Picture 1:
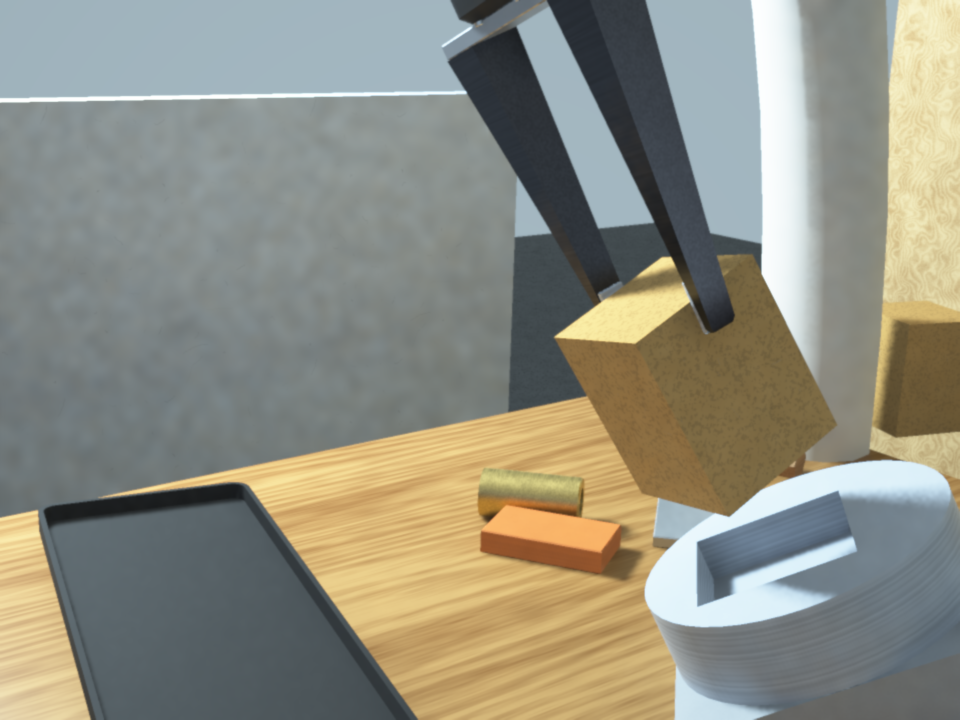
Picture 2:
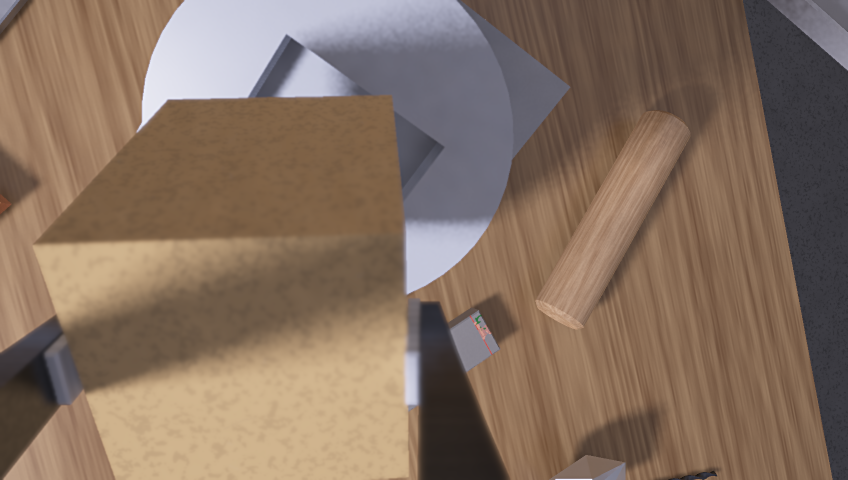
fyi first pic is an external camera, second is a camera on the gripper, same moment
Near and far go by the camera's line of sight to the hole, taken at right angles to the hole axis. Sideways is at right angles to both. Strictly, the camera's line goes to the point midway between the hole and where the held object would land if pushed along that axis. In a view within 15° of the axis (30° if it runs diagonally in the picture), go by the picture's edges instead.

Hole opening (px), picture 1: (770, 546)
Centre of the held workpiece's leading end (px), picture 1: (736, 460)
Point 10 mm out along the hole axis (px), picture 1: (760, 523)
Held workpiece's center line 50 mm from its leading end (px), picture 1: (677, 349)
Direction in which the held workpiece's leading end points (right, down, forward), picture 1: [0.48, 0.83, 0.28]
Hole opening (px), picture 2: (317, 167)
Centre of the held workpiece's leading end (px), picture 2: (292, 196)
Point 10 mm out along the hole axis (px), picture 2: (312, 176)
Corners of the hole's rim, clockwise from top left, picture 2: (286, 33), (445, 147), (344, 280), (193, 186)
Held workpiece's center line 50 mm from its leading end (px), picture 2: (266, 303)
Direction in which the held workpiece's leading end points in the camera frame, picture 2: [-0.07, -0.50, 0.86]
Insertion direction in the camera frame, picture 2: [0.00, -0.39, 0.92]
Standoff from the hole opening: 35.5 mm
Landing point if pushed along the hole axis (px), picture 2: (313, 160)
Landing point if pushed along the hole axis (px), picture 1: (772, 542)

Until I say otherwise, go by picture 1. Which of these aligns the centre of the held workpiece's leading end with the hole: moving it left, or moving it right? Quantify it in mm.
Left, 1.2 mm

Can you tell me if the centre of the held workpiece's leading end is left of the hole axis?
No

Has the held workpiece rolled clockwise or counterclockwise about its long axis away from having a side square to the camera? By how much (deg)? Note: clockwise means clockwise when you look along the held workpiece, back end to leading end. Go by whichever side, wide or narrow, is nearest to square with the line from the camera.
Counterclockwise, 28 degrees

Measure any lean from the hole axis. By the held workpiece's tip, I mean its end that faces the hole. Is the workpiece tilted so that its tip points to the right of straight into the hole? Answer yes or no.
yes

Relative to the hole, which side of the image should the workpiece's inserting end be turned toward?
Left

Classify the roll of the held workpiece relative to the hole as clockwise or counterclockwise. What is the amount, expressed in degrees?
Counterclockwise, 36 degrees

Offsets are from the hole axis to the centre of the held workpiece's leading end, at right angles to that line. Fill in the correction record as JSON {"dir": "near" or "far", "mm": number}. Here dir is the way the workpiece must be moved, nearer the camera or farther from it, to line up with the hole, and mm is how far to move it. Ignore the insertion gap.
{"dir": "near", "mm": 2.1}

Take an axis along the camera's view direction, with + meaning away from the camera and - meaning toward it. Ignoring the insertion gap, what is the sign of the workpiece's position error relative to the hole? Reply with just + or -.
+

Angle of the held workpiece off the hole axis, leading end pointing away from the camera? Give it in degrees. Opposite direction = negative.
7

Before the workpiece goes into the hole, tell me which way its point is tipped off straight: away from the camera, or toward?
Away

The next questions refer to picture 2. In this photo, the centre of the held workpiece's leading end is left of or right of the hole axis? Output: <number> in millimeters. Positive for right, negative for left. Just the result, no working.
-2.2

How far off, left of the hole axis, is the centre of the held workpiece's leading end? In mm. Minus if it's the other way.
2.2
